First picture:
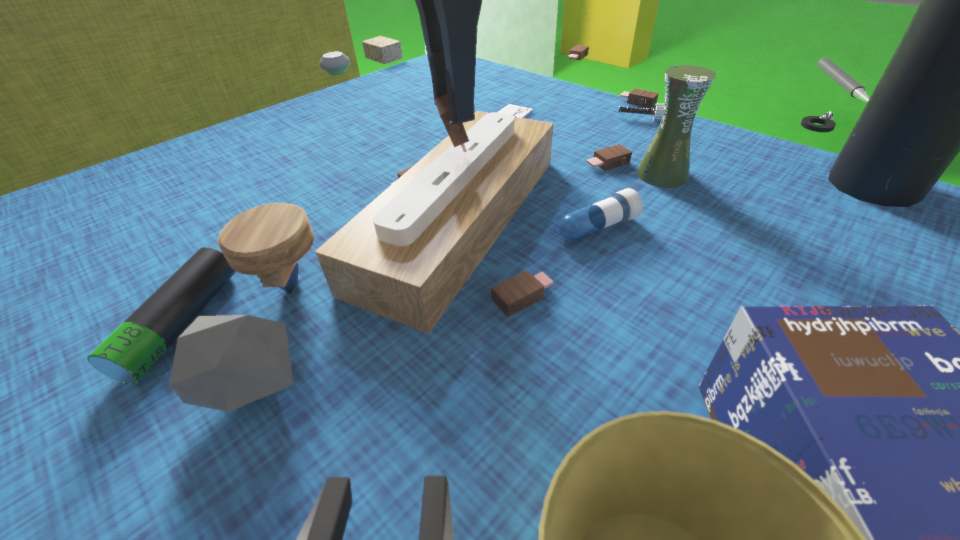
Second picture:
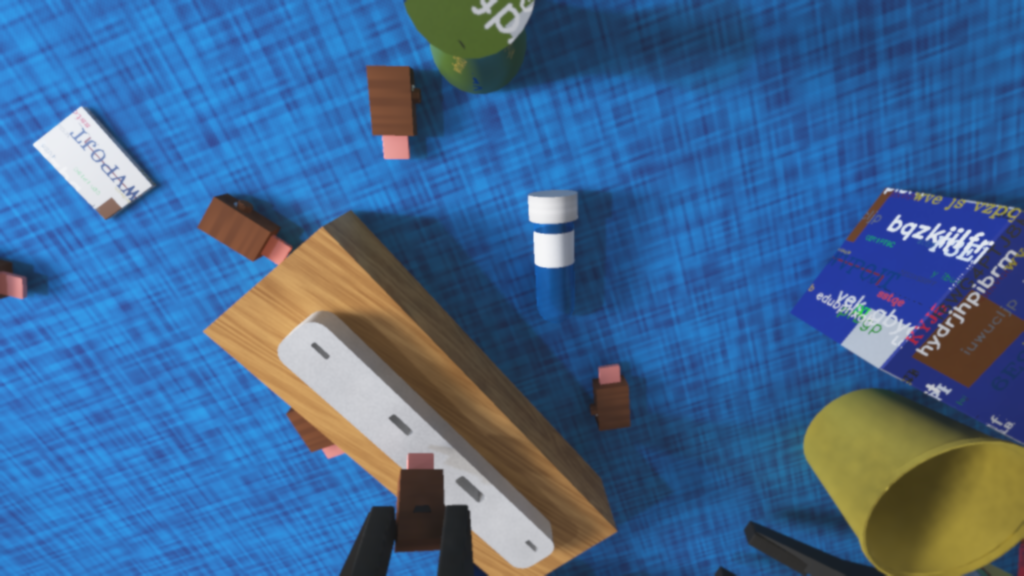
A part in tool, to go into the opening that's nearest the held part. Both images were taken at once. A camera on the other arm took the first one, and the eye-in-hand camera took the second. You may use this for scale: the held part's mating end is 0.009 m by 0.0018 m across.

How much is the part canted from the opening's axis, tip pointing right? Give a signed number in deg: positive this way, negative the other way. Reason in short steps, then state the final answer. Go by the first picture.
Tip at (463, 147)
30 mm back along its center line: (444, 103)
If it were straight, that would be at (460, 93)
The difference has a component of 15.5 px left
At about 1.96 px/mm, that's 15.5 / 1.96 = 7.9 mm
Its back end leans asin(7.9 / 30) = 15° that way, so its tip points right
=> 15
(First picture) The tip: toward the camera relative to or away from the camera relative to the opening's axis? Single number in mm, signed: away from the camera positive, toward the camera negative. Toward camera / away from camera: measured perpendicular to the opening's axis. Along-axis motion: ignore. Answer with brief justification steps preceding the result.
The first picture: tip at (463, 147), opening at (473, 146)
The second picture: tip at (420, 454), opening at (400, 425)
Let g be the gap along the axis, d the offset away from the first picture's camera, and s the offset to the right in the first picture
s ≈ -5.5 mm
In the first picture it looks -0.3 mm out along the axis: 0.89 g + 0.45 d + 0.01 s = -0.3
In the second picture it looks 9.6 mm across the axis (right is positive): -1.0 d + 0.07 s = 9.6
Solving: g = 4.8 mm, d = -10.0 mm
=> -10.0
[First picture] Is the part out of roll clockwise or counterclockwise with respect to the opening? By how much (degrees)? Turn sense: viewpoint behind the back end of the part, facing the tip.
counterclockwise, 38°
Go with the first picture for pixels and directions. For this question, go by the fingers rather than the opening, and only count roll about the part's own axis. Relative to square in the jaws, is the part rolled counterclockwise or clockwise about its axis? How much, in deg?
clockwise, 13°
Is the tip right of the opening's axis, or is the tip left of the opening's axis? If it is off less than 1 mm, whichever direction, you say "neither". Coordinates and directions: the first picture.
left
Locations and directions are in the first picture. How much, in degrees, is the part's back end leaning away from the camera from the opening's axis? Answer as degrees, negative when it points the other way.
-14
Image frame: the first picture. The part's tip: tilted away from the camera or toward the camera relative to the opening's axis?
away
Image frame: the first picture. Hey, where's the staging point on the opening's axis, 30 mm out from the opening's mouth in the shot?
(470, 95)
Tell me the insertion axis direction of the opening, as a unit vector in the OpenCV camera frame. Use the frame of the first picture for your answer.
[0.05, 0.74, 0.67]
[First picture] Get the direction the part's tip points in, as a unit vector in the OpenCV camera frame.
[0.30, 0.52, 0.80]
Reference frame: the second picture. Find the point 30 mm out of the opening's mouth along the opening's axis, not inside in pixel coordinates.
(381, 489)
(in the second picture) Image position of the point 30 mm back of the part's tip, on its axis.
(419, 545)
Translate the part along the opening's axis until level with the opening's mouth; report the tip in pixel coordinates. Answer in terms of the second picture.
(422, 445)
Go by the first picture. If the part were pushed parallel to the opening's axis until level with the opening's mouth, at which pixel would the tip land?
(464, 155)
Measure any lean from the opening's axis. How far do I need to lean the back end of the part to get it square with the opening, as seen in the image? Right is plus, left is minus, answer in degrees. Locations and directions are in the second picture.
-12°
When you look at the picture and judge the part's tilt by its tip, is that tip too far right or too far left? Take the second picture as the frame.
The tip is too far left.
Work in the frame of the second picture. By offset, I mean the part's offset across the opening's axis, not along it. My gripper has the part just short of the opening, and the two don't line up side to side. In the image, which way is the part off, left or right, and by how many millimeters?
Right, 9.3 mm
